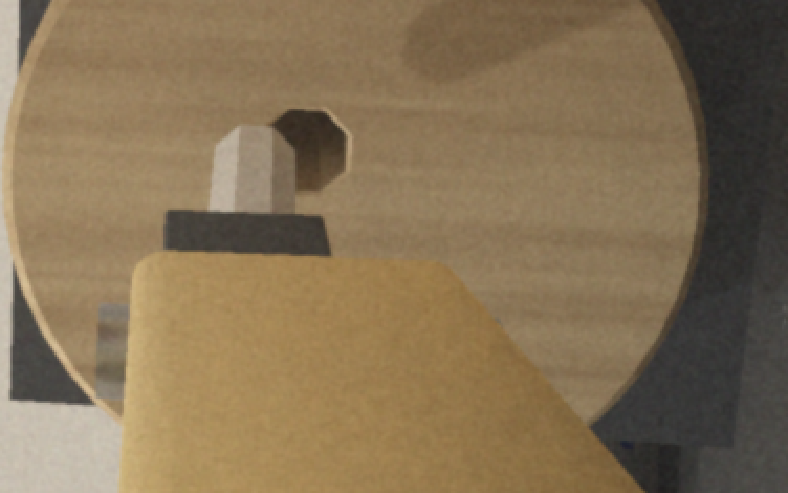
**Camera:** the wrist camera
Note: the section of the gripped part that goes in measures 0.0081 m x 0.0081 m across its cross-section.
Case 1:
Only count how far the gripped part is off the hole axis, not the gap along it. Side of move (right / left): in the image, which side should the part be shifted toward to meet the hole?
Right
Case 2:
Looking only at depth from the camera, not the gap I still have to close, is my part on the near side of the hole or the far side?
It's on the near side.
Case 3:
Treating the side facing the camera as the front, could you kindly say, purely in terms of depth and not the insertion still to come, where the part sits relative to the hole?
In front of it
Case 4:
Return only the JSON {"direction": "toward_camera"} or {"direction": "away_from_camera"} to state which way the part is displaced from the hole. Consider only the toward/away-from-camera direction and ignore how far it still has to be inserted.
{"direction": "toward_camera"}
